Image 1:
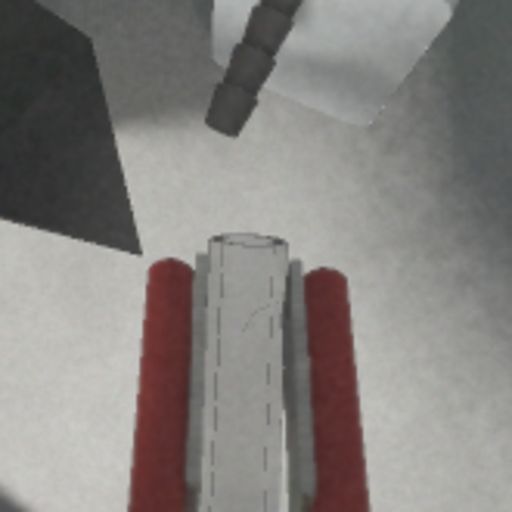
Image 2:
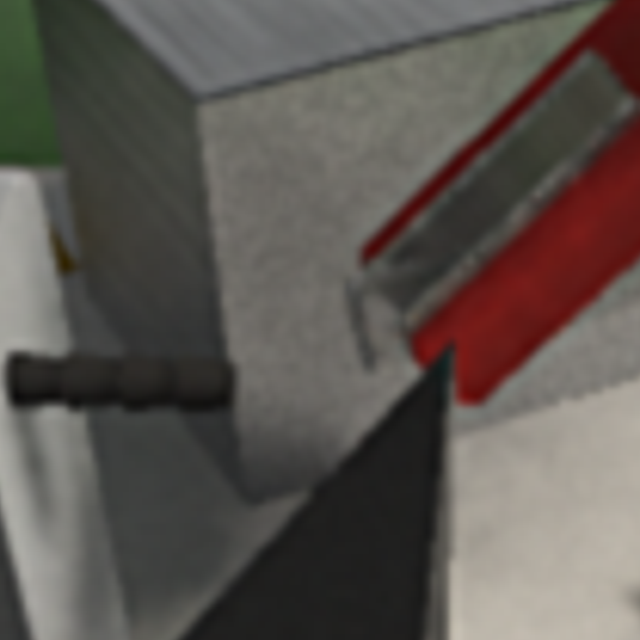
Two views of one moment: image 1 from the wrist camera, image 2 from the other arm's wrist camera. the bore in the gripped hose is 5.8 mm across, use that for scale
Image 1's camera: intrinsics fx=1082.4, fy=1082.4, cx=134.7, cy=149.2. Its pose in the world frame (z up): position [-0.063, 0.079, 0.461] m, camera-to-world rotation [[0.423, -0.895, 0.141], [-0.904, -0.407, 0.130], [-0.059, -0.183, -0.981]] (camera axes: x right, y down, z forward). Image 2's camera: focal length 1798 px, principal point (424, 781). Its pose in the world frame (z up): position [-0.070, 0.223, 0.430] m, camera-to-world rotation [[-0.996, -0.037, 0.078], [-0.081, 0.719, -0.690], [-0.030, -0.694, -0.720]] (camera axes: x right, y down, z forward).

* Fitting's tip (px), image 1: (220, 129)
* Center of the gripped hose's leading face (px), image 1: (248, 240)
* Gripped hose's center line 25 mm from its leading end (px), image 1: (238, 471)
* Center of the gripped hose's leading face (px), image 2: (358, 326)
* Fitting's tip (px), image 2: (234, 384)
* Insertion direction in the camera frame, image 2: [-1.00, -0.04, 0.08]
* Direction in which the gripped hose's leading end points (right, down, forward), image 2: [-0.95, 0.27, -0.14]
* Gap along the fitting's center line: 10.5 mm
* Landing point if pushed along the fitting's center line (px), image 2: (246, 324)
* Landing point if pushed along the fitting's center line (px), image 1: (286, 156)
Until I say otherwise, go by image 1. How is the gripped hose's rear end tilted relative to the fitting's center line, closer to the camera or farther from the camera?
Closer
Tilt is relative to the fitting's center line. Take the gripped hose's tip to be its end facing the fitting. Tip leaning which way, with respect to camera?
Away from the camera.
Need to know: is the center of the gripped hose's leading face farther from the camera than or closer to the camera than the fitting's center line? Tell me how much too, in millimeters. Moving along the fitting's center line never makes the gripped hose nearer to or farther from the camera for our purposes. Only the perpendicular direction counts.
Closer, 1.4 mm
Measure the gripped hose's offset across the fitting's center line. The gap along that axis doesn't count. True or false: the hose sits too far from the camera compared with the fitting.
False
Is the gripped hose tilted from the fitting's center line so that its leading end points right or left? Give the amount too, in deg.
Left, 21°
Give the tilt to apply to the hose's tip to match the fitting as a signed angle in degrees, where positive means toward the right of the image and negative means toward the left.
+21°
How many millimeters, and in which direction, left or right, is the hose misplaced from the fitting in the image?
8.1 mm, right
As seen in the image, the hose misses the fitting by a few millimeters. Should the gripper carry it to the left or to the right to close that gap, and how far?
To the left, 8.1 mm
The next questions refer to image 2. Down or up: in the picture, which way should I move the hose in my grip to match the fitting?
down
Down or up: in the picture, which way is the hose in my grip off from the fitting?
up
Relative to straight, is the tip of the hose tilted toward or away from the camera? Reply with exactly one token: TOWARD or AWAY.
TOWARD
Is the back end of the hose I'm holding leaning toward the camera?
No.
